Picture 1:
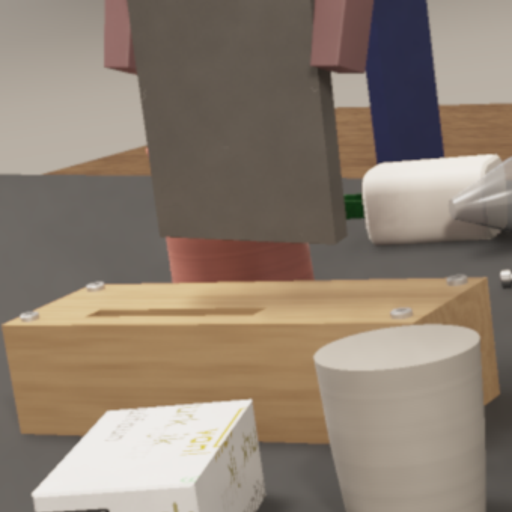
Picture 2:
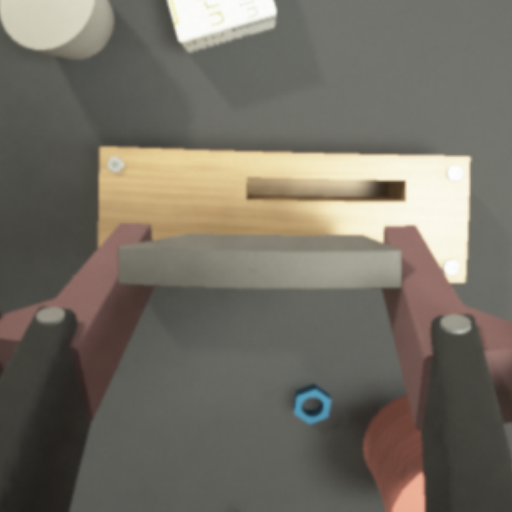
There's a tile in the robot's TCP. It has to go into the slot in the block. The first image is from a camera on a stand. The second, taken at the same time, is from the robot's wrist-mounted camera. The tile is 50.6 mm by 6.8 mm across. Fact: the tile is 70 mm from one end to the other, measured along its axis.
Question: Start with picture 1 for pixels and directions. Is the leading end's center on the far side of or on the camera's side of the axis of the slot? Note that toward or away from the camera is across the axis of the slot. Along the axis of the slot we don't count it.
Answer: Far side

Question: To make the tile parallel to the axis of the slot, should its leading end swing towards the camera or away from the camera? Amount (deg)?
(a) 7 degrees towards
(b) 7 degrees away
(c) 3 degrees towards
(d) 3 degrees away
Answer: a

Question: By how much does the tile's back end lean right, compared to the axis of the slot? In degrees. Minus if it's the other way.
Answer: 1
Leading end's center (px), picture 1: (251, 236)
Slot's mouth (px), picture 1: (173, 312)
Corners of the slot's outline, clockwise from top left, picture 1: (84, 316), (99, 309), (267, 307), (252, 315)
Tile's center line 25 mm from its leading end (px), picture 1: (240, 140)
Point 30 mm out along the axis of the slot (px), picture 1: (155, 196)
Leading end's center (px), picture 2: (275, 246)
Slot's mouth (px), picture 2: (327, 190)
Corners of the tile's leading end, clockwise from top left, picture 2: (189, 233), (363, 234), (363, 257), (189, 256)
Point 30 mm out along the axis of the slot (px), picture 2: (340, 196)
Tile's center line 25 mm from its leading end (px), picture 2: (271, 252)
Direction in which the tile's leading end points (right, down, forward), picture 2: [0.00, 0.16, 0.99]
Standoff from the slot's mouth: 15 mm
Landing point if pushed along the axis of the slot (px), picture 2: (274, 239)
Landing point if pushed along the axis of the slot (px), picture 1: (260, 295)
